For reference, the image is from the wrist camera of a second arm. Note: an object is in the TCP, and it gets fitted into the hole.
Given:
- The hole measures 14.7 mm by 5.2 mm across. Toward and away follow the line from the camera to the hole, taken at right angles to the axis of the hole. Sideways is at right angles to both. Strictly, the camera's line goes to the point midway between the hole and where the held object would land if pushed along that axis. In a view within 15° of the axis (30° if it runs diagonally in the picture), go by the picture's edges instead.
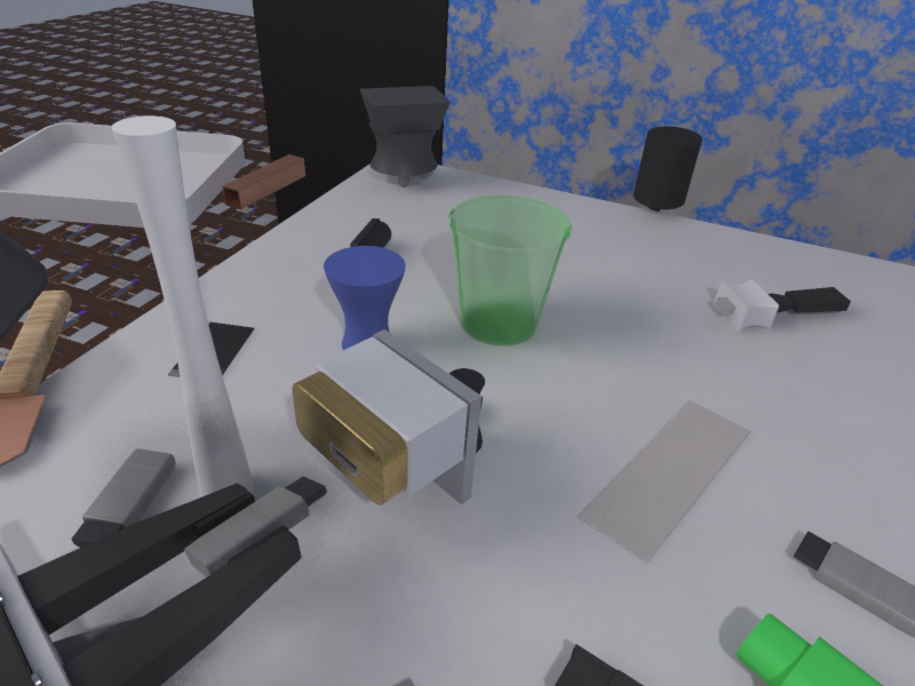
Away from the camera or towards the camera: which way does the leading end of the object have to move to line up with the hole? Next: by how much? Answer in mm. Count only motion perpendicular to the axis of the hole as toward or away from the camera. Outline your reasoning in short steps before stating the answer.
Leading end at (316, 485), hole at (343, 460)
Gap along the axis ≈ 12.0 mm
Pushed straight in, it lands at (344, 468)
Its miss has a component of 3.7 px away from the camera
Scale that way ≈ 1.11 px/mm
Offset = 3.7 / 1.11 = 3.3 mm
Answer: 3.3 mm towards

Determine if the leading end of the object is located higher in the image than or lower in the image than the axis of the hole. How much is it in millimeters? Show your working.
Leading end at (316, 485), hole at (343, 460)
Gap along the axis ≈ 12.0 mm
Pushed straight in, it lands at (344, 468)
Its miss has a component of 7.1 px down in the image
Scale that way ≈ 2.82 px/mm
Offset = 7.1 / 2.82 = 2.5 mm
Answer: 2.5 mm lower

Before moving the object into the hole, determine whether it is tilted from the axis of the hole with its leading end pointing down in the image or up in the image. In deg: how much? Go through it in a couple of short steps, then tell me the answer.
Leading end at (316, 485)
30 mm back along its center line: (240, 536)
If it were straight, that would be at (237, 533)
The difference has a component of 4.2 px down in the image
At about 3.13 px/mm, that's 4.2 / 3.13 = 1.3 mm
Its tail end leans asin(1.3 / 30) = 2° that way, so its leading end points up in the image
Answer: 2 degrees up

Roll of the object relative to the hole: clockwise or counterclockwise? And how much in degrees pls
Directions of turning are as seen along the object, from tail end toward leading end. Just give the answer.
23 degrees counterclockwise
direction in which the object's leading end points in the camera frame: [0.68, -0.42, 0.60]
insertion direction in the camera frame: [0.71, -0.39, 0.59]
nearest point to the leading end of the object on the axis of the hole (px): (315, 477)
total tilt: 3 degrees
